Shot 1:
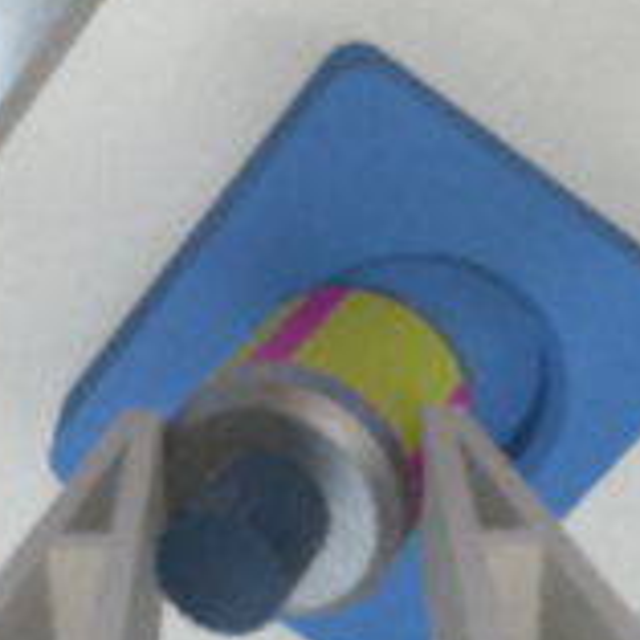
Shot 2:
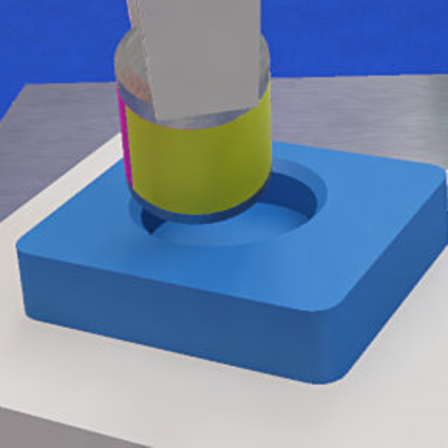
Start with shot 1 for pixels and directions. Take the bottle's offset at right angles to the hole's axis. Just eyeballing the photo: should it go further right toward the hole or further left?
It should go further right.

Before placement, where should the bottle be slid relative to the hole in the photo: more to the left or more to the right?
It should be slid more to the right.

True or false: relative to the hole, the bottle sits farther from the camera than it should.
False

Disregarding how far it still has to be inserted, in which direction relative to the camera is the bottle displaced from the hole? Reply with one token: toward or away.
toward

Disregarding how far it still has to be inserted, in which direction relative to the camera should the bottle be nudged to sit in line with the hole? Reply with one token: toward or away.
away

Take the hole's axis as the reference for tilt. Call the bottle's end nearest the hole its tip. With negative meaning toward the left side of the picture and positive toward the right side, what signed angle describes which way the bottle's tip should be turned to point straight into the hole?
-20°

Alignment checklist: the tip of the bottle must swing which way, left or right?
left

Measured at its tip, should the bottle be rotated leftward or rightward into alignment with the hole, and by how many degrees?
Leftward, 20°
